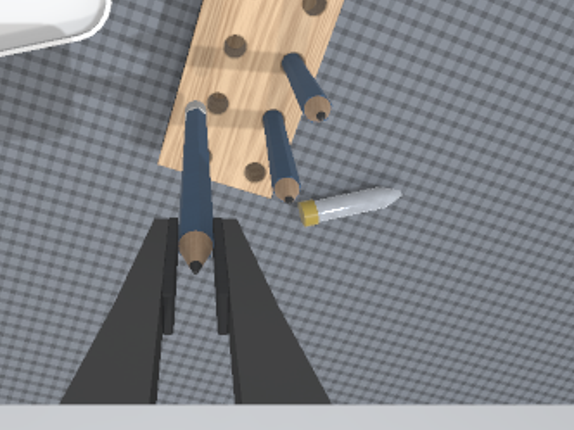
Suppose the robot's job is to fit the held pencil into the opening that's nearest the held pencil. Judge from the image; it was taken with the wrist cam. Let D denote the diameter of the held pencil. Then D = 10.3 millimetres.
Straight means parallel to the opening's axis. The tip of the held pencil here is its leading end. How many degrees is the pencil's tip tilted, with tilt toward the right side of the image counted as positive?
-4.8°

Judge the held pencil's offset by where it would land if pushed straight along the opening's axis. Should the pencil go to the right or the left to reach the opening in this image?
The right

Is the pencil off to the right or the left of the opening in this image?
The left
